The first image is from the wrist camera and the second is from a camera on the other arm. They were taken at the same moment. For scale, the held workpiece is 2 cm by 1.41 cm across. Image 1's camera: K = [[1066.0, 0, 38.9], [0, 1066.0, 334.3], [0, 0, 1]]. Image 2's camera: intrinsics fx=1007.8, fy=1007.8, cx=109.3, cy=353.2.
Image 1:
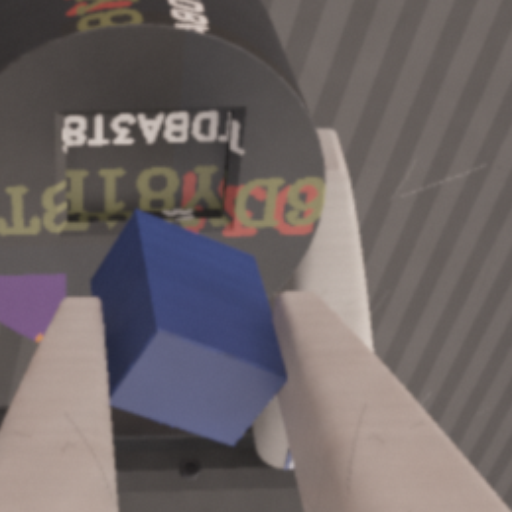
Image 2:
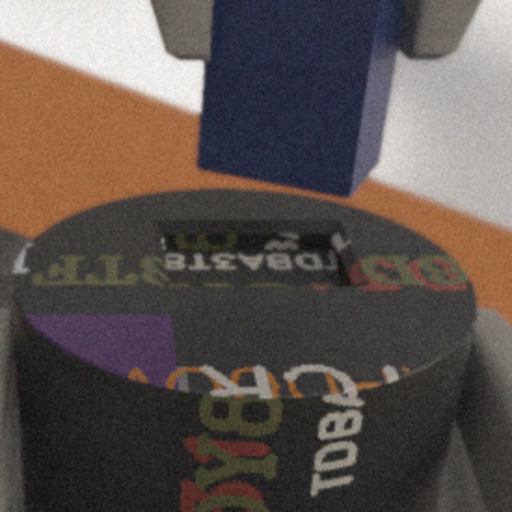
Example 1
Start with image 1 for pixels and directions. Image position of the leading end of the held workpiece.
(171, 267)

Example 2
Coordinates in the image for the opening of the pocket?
(147, 174)

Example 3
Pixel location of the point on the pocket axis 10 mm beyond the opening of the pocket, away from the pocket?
(153, 210)

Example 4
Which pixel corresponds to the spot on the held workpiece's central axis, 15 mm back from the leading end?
(184, 332)

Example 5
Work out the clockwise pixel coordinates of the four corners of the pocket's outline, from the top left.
(65, 121), (235, 115), (224, 223), (67, 228)

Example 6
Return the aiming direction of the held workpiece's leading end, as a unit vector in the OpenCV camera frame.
[-0.03, -0.65, 0.76]

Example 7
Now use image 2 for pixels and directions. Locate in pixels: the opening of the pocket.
(255, 251)

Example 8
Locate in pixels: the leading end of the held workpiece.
(288, 167)

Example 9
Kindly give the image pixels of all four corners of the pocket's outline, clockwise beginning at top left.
(163, 223), (330, 223), (358, 281), (169, 281)

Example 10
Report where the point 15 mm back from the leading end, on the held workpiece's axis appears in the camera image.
(302, 49)

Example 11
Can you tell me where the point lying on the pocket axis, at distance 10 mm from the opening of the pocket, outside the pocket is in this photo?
(260, 184)

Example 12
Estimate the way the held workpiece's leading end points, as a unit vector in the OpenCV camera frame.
[-0.02, 0.86, 0.51]

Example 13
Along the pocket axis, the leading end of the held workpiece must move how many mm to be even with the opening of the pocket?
15.0 mm

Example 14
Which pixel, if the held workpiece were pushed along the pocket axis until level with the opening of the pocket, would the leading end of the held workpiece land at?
(278, 272)

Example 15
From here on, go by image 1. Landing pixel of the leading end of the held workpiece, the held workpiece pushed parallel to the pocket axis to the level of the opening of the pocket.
(161, 210)

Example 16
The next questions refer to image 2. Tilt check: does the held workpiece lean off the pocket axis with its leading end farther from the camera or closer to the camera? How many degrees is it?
0°

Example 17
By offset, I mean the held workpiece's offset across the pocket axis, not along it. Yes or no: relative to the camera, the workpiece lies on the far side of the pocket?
No

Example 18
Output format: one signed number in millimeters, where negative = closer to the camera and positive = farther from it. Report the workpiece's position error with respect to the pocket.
-6.3

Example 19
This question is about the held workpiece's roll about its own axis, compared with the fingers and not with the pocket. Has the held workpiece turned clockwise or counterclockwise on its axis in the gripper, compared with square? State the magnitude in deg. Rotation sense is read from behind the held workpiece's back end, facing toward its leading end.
27° clockwise

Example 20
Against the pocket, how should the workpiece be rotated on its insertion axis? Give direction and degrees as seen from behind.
Anticlockwise 27°

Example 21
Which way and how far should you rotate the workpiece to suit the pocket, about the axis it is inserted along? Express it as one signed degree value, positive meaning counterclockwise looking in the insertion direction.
+27°
